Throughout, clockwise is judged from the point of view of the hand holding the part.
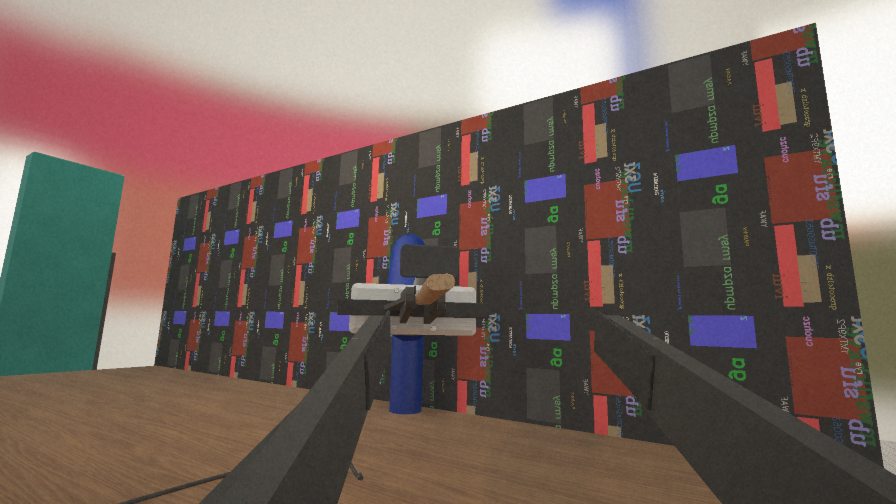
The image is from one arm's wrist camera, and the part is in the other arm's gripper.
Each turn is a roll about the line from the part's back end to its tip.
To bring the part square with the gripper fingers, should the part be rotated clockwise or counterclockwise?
Counterclockwise
